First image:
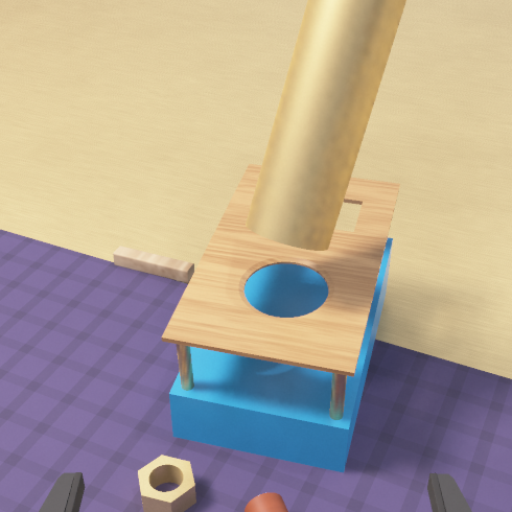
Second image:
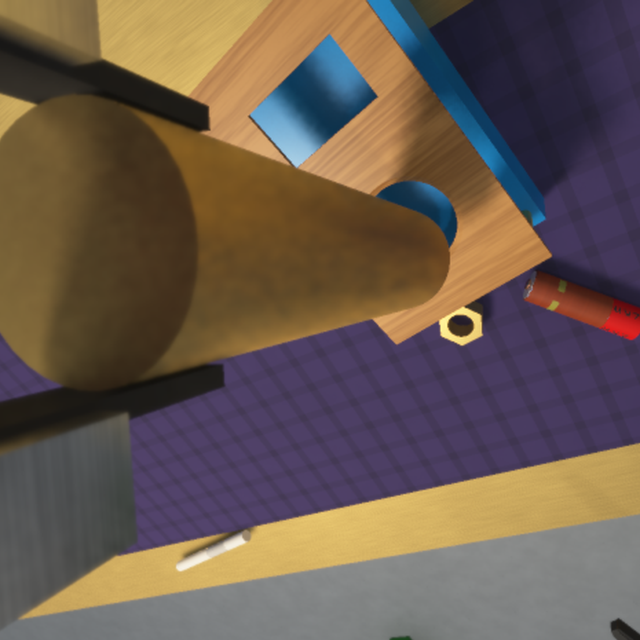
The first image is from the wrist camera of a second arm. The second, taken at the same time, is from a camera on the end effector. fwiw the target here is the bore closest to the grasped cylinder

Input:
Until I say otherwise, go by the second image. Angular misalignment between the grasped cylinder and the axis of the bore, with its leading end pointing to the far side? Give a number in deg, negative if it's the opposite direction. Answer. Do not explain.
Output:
+26

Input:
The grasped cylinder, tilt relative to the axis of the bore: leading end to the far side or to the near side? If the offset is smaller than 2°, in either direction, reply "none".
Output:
Far side

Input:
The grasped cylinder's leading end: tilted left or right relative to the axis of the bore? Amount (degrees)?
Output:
Right, 16°

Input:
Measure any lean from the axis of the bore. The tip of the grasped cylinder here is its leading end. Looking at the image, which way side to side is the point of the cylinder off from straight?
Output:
Right
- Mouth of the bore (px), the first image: (286, 286)
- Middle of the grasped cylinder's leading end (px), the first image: (287, 235)
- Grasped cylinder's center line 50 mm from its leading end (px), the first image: (328, 94)
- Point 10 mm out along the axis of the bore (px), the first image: (286, 266)
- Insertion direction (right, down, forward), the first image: [0.02, 0.73, 0.68]
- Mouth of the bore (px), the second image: (410, 226)
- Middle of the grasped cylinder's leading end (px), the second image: (401, 259)
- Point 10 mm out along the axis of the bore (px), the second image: (406, 239)
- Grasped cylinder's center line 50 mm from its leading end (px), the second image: (339, 257)
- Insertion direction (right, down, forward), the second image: [0.19, -0.58, 0.79]
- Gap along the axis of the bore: 24.0 mm
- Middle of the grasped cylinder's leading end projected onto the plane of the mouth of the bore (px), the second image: (410, 226)
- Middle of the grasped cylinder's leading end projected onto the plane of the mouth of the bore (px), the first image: (286, 286)
